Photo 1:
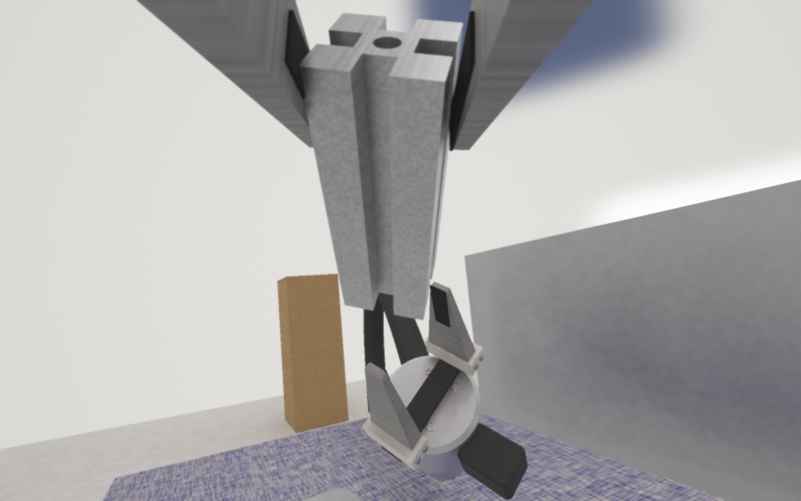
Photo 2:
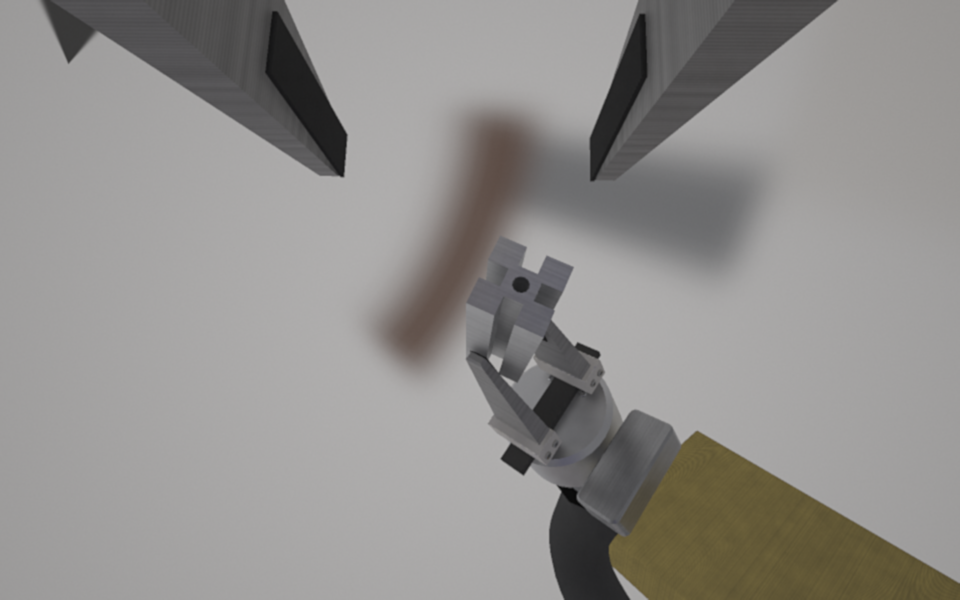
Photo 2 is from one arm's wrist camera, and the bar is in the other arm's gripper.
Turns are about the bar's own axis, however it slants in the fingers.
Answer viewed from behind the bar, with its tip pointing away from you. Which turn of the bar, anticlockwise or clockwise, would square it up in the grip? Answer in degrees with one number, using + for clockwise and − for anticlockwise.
-10
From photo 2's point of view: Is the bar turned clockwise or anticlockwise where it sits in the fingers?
Anticlockwise
